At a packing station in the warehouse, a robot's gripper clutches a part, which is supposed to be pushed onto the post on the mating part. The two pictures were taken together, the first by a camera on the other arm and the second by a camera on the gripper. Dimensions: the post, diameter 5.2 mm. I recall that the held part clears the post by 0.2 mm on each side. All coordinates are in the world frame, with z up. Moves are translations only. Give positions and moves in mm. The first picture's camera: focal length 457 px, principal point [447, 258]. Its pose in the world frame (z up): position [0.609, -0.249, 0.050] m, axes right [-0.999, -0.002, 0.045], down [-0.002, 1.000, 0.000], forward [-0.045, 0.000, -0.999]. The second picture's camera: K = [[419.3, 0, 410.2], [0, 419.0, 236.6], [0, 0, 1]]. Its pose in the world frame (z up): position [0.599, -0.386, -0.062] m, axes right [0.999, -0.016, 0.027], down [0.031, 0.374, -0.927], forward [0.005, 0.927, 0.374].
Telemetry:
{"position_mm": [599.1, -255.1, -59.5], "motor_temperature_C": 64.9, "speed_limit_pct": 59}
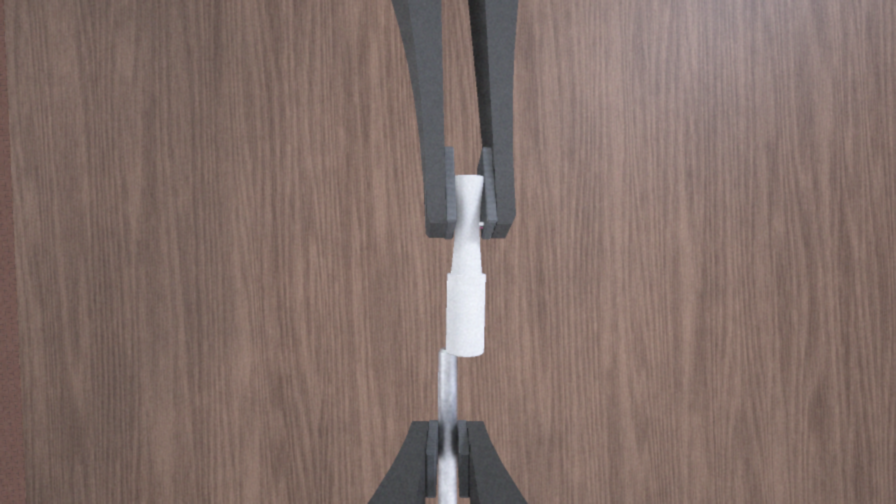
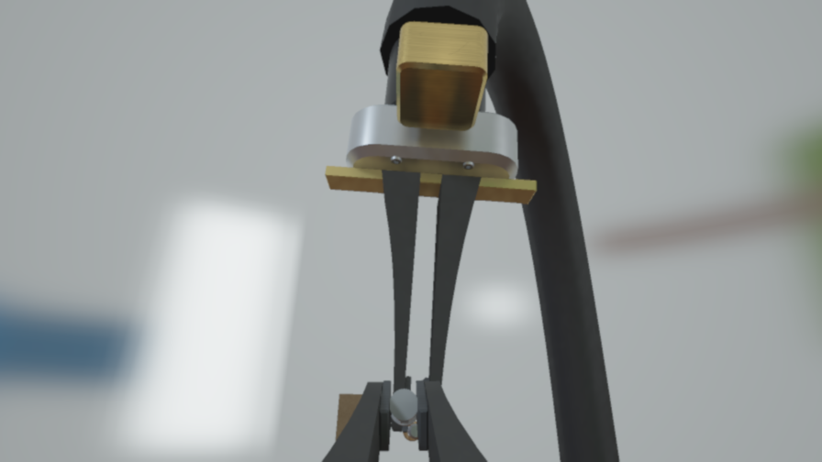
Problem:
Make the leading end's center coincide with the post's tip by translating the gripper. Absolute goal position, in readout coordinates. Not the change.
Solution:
[603.0, -254.8, -65.8]
